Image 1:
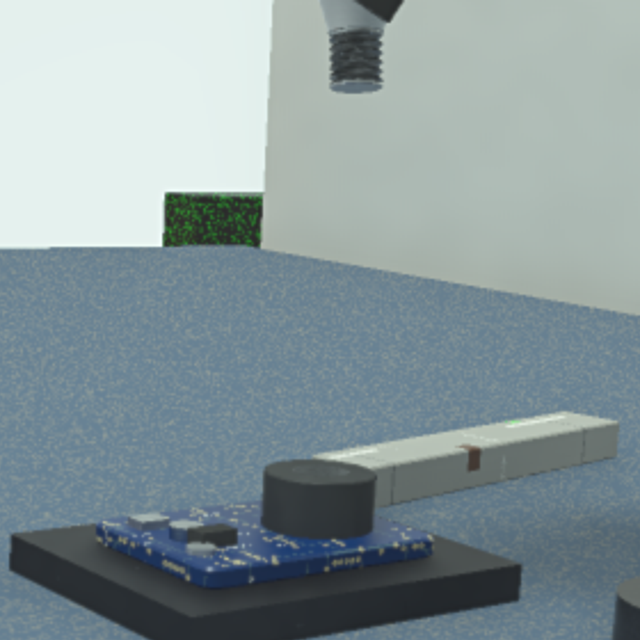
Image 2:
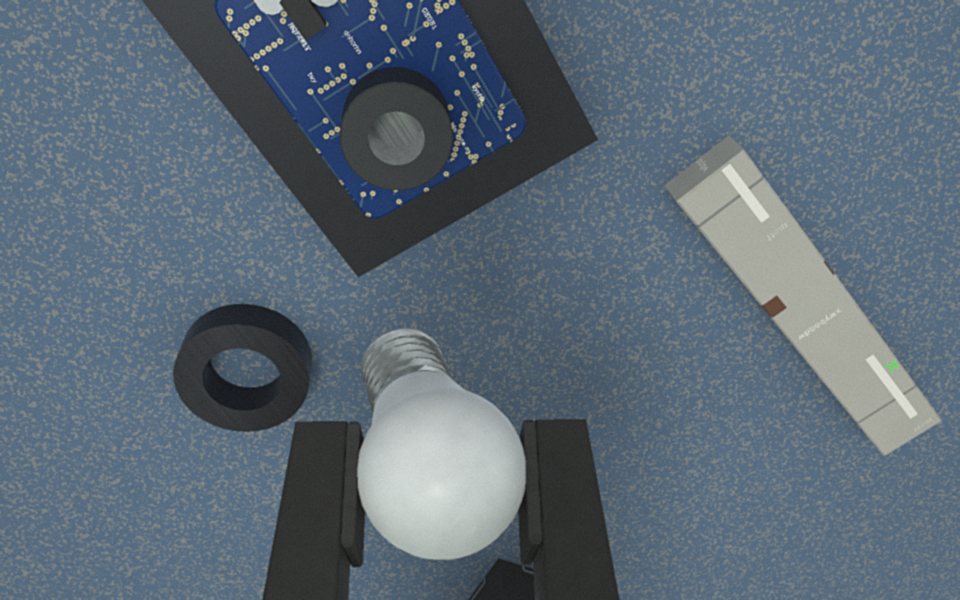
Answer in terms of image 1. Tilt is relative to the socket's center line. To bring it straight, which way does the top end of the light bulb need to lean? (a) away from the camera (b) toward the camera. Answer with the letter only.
b
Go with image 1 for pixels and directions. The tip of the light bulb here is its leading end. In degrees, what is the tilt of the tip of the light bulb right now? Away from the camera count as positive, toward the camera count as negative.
-10.3°
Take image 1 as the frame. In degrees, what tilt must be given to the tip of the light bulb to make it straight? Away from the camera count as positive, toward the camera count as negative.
+10.3°
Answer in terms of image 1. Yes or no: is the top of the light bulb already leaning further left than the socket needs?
yes
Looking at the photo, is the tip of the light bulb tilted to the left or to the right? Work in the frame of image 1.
To the right.
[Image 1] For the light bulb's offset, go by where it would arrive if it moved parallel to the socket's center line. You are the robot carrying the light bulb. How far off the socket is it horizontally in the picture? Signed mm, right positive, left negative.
+3.0 mm
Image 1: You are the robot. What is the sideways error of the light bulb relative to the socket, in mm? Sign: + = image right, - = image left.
+3.0 mm
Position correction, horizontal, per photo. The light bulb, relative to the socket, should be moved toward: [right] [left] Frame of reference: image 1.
Left
